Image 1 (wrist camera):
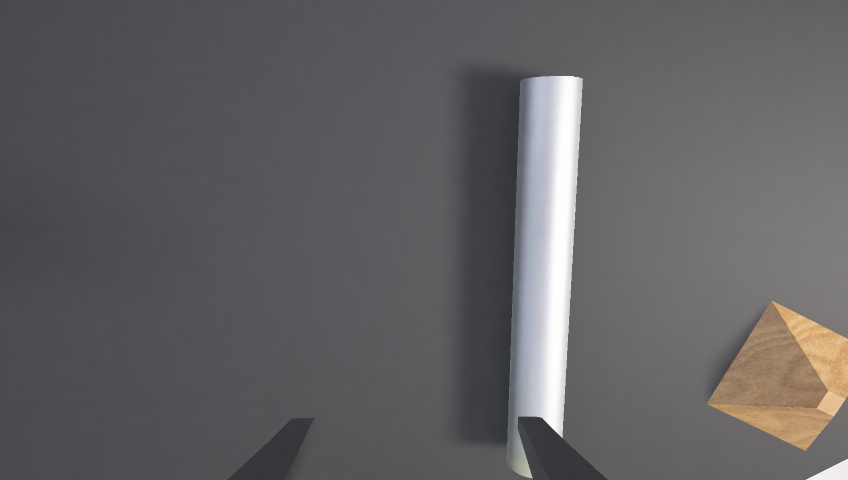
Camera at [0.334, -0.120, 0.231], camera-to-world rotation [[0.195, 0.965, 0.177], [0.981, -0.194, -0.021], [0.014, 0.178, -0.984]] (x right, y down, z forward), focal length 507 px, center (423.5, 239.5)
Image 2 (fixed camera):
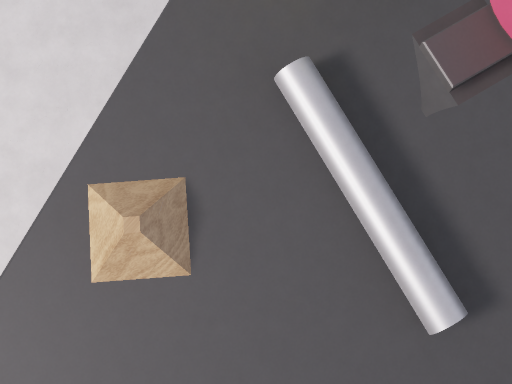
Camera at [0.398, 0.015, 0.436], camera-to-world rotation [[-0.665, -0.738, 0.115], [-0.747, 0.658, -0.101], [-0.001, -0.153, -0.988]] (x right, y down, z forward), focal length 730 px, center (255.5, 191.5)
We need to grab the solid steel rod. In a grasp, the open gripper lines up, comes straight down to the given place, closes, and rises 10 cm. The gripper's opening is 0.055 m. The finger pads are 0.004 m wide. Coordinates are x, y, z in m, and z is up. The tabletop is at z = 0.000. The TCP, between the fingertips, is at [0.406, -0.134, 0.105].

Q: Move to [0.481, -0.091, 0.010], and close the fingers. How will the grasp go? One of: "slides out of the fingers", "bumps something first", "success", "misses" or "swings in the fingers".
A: swings in the fingers

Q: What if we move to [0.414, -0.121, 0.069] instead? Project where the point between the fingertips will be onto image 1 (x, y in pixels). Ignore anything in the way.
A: [459, 383]

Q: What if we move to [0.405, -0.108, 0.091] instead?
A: [502, 380]

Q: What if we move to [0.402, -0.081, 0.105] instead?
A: [609, 372]

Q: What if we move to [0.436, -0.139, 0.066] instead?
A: [420, 444]

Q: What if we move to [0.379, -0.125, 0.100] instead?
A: [431, 319]

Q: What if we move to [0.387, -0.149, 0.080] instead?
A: [358, 335]
